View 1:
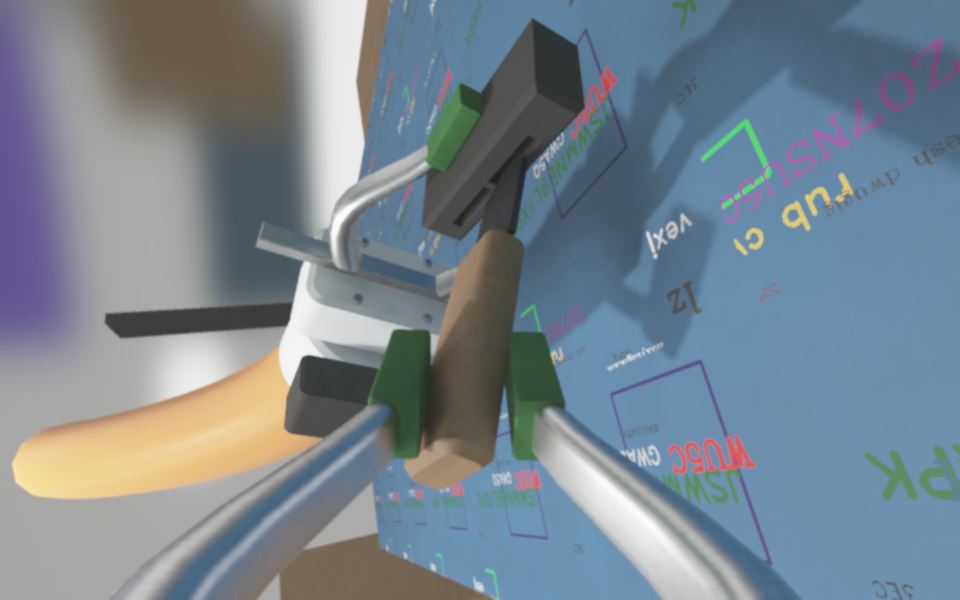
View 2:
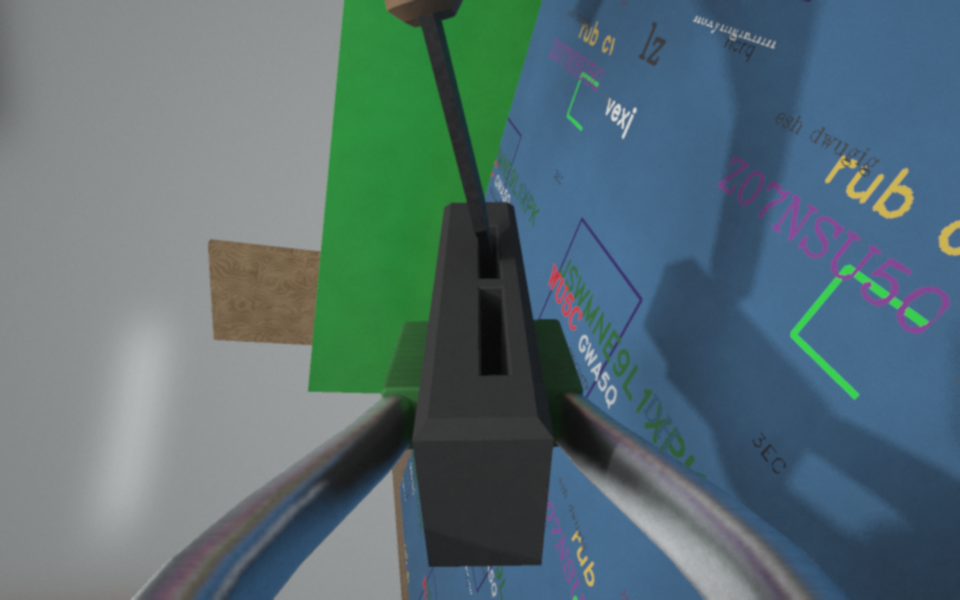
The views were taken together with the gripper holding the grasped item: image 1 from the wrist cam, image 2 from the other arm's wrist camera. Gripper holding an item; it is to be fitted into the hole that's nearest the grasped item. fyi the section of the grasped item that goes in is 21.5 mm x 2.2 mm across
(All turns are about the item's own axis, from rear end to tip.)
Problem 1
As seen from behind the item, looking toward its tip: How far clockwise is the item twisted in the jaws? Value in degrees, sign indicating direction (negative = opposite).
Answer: 28.8
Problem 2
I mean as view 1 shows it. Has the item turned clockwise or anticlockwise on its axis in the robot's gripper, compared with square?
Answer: clockwise
